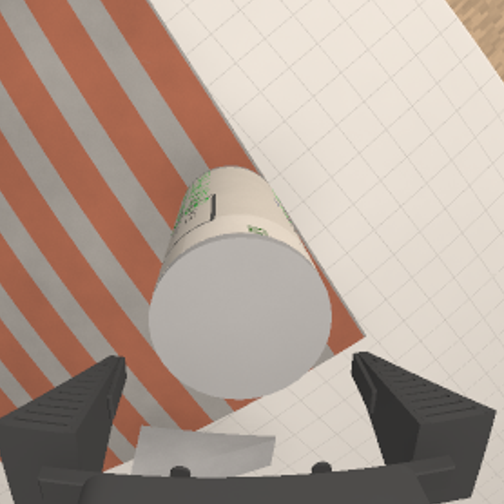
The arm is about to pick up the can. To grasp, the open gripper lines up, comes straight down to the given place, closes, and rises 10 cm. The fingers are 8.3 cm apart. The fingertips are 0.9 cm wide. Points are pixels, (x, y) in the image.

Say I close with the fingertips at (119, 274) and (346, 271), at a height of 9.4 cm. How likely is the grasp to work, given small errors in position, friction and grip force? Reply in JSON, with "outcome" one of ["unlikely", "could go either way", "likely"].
{"outcome": "likely"}
